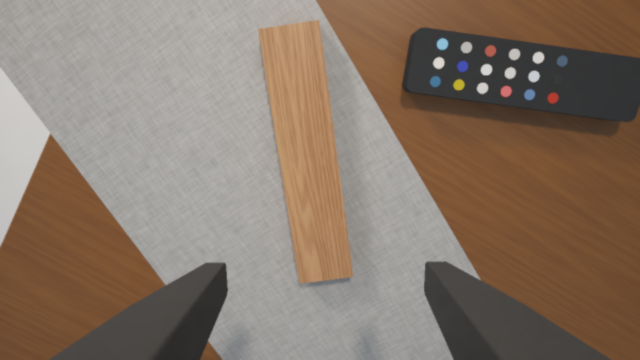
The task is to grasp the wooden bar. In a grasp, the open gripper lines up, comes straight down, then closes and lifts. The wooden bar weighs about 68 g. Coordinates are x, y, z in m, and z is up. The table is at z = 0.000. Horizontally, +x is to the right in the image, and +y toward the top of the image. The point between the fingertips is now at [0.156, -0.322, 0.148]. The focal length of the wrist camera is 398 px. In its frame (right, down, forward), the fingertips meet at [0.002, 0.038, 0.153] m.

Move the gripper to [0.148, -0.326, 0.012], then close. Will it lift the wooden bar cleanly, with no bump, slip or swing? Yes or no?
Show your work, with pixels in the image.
Open fingertips: [261, 199] and [366, 198]
Their height above the table: 0.012 m
Way in: clear.
The fingers overlap it by 0.004 m from their tips.
Width at the pads: 0.042 m
Once gripped, the pads press on it about 5° from head-on.
Weight: about 68 g
Center of mass: [309, 159], 0.028 m horizontally from the middle of where it's gripped
The pads can hold that.
Answer: Yes
